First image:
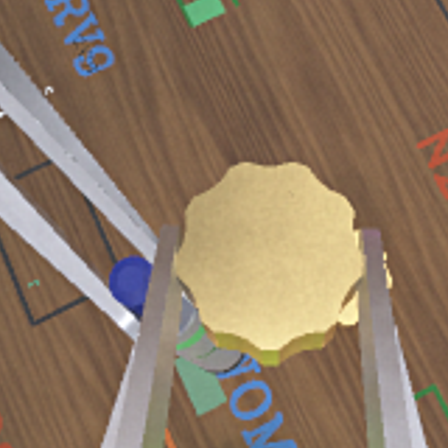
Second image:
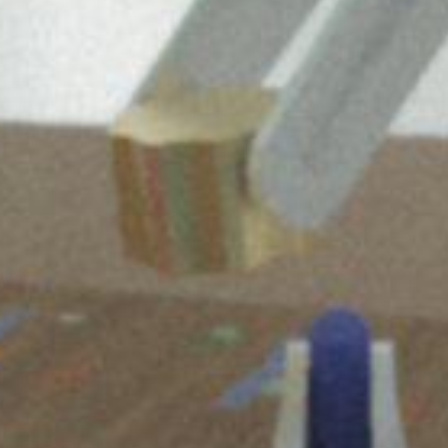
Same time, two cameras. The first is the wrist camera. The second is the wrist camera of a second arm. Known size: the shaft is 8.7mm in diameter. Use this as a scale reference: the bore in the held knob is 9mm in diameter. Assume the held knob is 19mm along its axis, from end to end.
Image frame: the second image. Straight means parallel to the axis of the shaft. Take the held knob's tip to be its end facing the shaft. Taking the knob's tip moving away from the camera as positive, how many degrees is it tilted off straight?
-2°
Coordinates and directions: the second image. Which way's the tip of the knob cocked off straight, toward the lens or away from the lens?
Toward
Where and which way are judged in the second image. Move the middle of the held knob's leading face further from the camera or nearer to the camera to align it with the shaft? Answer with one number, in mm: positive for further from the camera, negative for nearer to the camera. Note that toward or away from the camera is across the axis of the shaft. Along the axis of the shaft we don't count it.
-19.4
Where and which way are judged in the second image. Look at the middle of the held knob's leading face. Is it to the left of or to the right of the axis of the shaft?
Left
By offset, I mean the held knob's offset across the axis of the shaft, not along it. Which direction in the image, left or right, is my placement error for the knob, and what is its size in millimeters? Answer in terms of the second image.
Left, 16.2 mm
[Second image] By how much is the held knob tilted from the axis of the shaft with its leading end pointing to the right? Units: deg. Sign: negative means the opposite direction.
5
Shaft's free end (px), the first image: (130, 279)
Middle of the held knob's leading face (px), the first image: (270, 275)
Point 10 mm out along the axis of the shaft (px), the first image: (117, 270)
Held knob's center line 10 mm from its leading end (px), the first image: (269, 263)
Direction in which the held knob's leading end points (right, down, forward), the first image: [0.01, 0.45, 0.89]
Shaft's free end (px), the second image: (339, 315)
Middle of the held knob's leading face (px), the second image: (223, 236)
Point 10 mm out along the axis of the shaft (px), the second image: (339, 246)
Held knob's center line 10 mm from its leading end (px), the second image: (215, 172)
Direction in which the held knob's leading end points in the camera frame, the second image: [0.09, 0.97, 0.21]
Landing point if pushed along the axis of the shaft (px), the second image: (223, 257)
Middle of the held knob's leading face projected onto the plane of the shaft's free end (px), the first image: (272, 277)
